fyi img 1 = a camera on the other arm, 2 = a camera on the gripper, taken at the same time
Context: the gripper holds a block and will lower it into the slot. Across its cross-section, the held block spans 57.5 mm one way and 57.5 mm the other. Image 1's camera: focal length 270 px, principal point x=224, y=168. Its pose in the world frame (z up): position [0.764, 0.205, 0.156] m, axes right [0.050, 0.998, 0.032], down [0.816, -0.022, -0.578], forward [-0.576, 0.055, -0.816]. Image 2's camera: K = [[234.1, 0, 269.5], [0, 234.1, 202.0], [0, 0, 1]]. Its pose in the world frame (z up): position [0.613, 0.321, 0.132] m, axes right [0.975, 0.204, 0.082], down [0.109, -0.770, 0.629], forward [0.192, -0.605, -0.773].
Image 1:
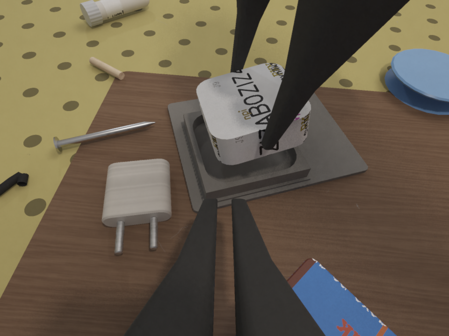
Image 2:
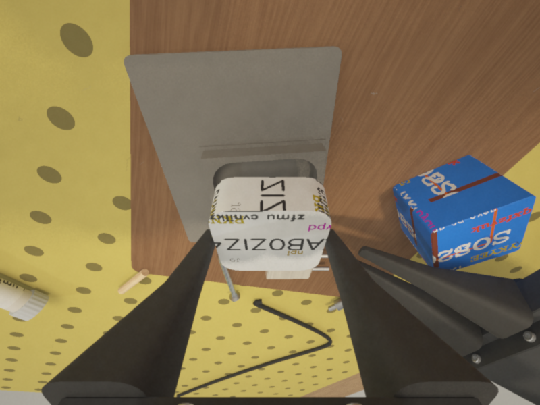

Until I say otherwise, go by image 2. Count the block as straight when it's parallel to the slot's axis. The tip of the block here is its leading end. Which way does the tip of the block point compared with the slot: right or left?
Right

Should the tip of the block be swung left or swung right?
It should be swung left.

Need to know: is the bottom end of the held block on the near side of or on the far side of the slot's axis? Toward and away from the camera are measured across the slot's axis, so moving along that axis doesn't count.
near side

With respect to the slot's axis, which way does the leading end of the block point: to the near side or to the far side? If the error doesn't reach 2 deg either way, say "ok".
near side

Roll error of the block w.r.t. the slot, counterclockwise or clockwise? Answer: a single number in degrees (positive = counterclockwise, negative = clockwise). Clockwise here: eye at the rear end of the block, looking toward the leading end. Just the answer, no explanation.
-1
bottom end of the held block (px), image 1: x=251, y=123
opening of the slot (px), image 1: x=242, y=139
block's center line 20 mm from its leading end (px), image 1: x=249, y=99
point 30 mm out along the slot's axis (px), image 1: x=247, y=106
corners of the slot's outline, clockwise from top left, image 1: x=189, y=116, x=268, y=102, x=303, y=165, x=210, y=186
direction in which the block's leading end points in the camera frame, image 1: [0.14, 0.60, 0.79]
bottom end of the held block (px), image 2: x=270, y=213
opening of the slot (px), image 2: x=266, y=203
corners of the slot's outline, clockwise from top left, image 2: x=208, y=164, x=319, y=157, x=310, y=233, x=225, y=239
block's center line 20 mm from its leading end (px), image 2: x=270, y=242
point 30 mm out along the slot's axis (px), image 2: x=270, y=237
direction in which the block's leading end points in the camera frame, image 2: [0.00, -0.74, 0.67]
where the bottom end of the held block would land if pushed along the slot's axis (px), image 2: x=268, y=198
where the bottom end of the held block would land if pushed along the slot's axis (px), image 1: x=249, y=139

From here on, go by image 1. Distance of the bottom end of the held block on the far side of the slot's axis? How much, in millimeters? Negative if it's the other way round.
+1

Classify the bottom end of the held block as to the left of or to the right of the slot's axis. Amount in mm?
right, 4 mm

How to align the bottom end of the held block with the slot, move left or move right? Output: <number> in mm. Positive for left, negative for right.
+4

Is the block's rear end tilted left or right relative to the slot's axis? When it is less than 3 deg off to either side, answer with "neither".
left

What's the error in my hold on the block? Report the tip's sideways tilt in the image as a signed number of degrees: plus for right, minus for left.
10°
